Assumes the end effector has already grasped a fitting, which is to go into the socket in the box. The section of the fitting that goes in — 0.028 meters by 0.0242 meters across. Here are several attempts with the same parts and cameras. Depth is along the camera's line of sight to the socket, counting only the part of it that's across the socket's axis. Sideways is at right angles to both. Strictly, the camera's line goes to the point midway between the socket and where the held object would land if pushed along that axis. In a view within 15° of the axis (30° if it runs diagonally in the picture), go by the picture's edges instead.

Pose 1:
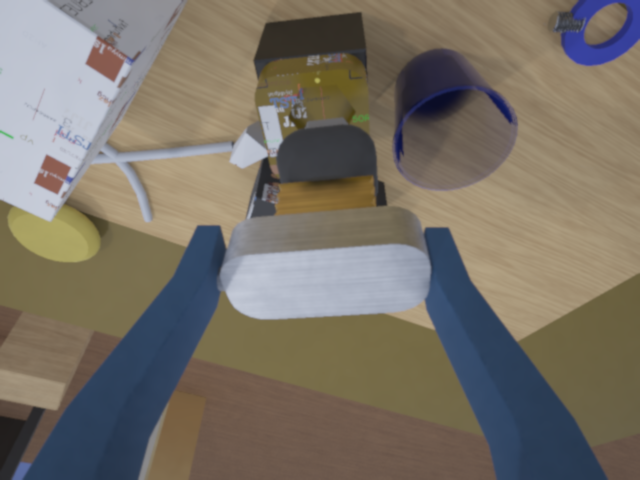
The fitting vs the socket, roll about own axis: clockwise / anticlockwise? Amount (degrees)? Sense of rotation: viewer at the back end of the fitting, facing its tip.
1 deg anticlockwise
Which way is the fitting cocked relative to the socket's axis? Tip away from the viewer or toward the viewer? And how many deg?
3 deg away
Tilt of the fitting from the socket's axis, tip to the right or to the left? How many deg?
0 deg
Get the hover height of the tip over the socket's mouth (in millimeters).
25

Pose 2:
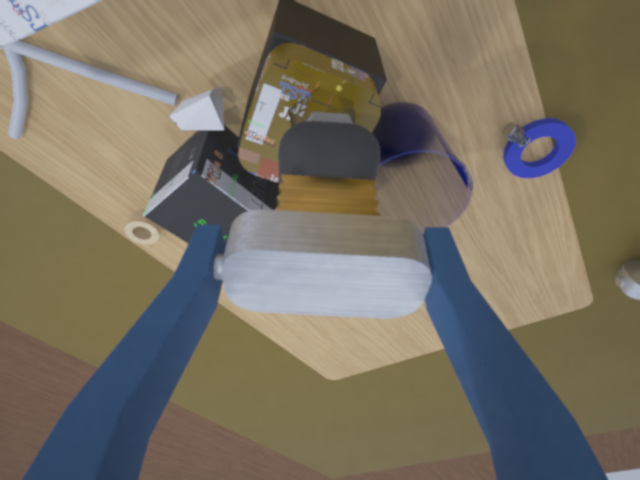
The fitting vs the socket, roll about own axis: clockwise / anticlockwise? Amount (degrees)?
20 deg anticlockwise
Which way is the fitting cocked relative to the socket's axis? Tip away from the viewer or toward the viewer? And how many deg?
0 deg
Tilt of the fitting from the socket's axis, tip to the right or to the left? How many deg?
2 deg right
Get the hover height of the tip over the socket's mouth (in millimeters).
10

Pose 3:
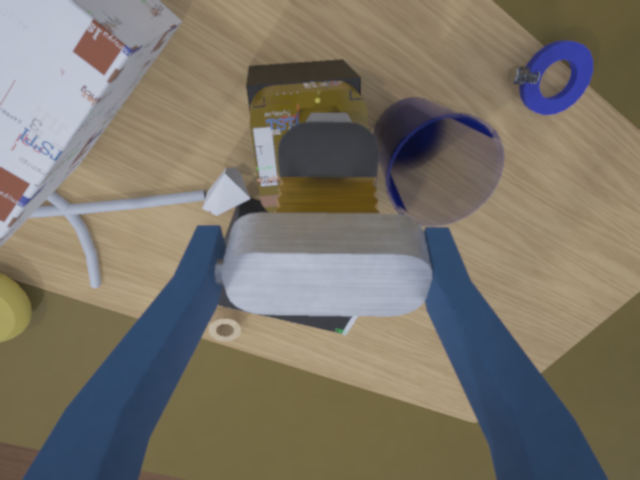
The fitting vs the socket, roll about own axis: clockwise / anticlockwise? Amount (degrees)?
1 deg clockwise
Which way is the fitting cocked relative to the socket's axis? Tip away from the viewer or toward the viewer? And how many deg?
10 deg toward
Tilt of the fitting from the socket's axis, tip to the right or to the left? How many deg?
12 deg right
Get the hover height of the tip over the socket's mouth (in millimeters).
13

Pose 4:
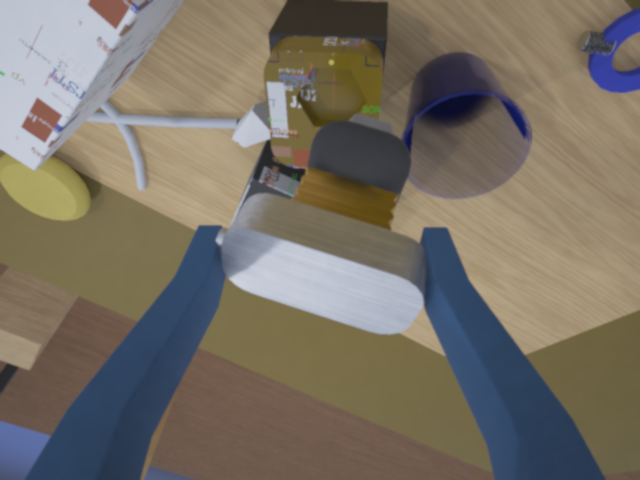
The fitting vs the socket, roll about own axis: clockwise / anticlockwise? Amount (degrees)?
10 deg clockwise
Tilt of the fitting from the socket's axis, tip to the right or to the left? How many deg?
8 deg right
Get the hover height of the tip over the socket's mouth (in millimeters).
23

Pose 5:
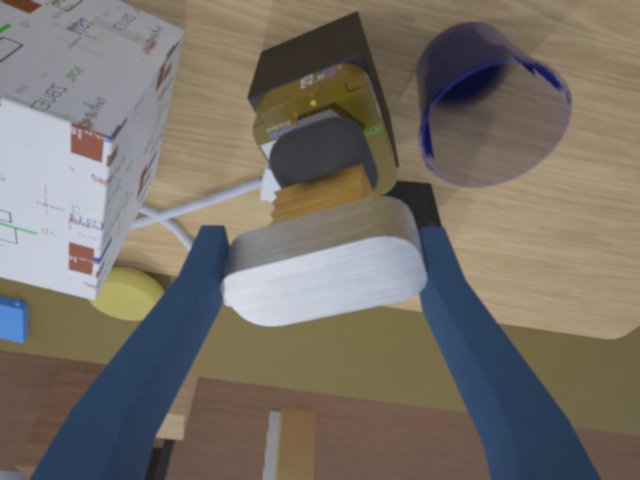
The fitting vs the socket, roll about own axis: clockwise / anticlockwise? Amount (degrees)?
0 deg
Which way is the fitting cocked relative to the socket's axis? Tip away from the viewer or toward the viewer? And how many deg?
0 deg
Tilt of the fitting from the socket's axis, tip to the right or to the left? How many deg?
0 deg
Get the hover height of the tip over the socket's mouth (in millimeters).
1

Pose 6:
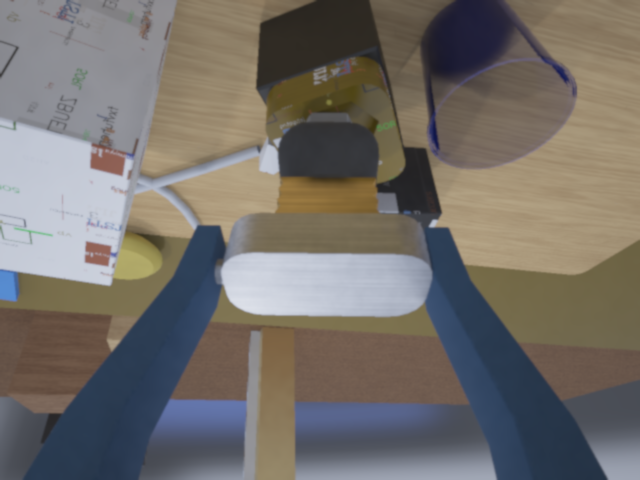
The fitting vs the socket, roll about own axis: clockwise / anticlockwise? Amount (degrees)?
19 deg clockwise
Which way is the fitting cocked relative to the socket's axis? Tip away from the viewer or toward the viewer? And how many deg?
12 deg away
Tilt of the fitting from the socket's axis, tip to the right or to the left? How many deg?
3 deg right
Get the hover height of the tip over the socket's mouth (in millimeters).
3

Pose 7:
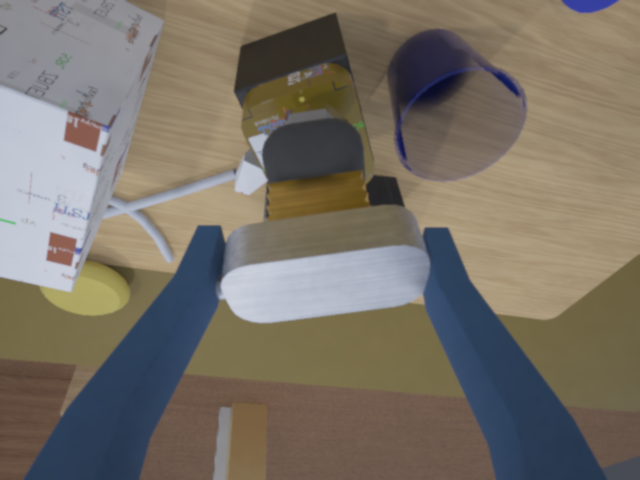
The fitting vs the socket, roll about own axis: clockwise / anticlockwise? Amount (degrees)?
10 deg clockwise
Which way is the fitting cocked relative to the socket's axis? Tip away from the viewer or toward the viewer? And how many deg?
0 deg
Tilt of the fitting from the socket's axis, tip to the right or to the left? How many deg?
0 deg
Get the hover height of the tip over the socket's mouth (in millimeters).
11

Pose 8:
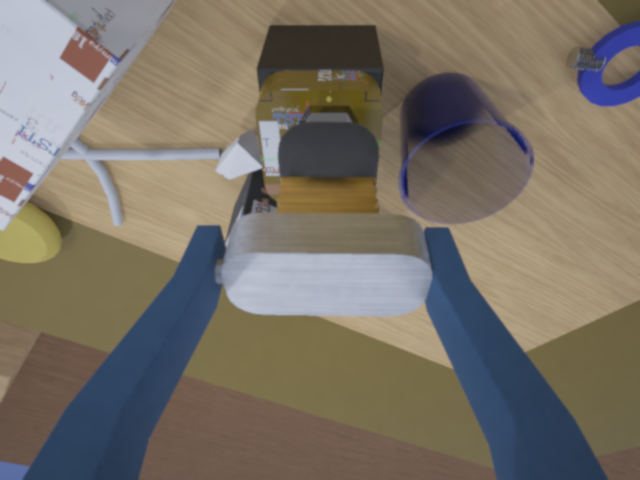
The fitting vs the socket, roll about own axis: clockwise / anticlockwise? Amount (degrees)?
0 deg
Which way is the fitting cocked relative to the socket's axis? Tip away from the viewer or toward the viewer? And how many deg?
0 deg
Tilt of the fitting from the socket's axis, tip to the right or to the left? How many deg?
0 deg
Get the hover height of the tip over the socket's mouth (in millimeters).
2
